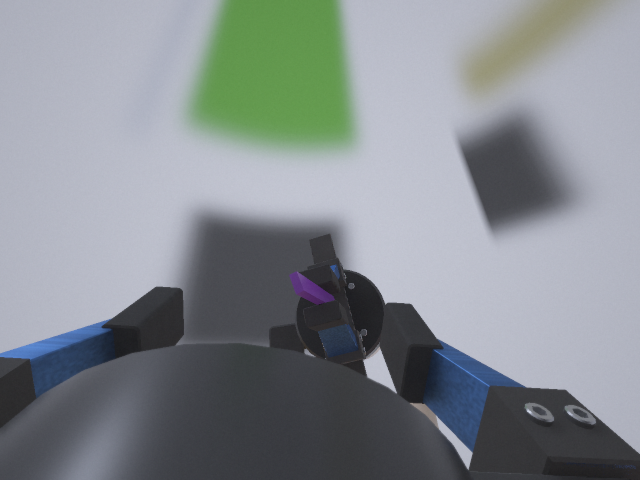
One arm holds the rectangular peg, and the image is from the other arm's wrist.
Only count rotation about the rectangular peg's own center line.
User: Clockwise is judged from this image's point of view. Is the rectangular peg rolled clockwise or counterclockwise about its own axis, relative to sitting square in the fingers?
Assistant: counterclockwise
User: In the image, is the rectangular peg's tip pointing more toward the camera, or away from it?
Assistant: toward
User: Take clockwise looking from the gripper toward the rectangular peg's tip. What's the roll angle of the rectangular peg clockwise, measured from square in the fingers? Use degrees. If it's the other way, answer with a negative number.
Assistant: 10
